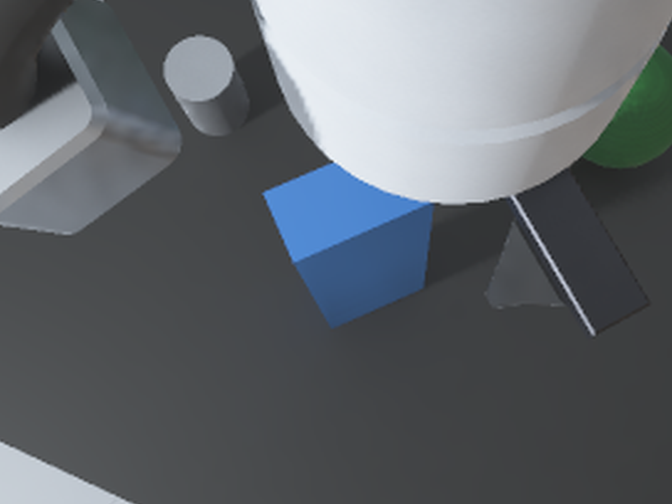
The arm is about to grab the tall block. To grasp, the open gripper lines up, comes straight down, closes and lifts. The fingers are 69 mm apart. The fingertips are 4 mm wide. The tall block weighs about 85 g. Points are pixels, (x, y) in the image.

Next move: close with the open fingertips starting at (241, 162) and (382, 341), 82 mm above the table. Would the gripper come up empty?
No
